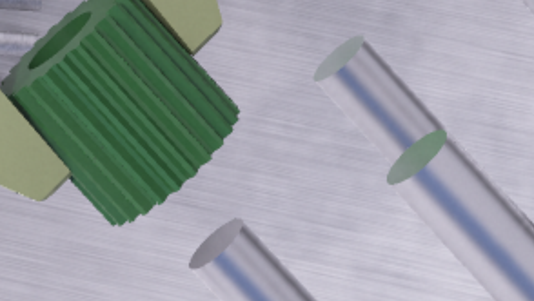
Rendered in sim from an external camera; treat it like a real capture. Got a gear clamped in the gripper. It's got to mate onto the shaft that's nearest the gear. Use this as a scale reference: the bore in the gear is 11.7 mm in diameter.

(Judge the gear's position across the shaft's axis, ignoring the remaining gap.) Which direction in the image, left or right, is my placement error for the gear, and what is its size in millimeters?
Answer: Right, 3.2 mm
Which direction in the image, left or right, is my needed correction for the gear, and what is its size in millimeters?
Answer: Left, 3.2 mm
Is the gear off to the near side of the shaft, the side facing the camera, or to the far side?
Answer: far
